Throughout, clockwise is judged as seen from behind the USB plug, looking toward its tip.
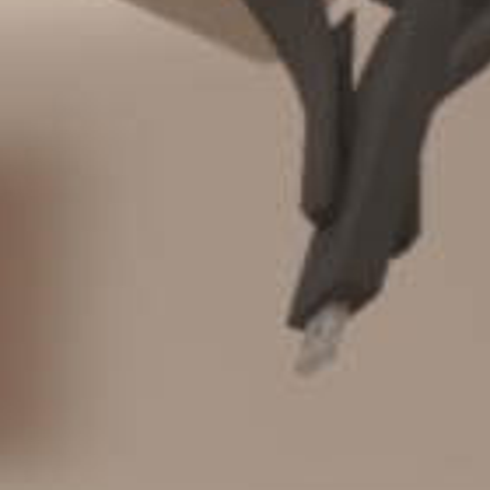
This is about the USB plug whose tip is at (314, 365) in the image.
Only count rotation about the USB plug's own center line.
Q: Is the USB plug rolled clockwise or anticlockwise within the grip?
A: clockwise
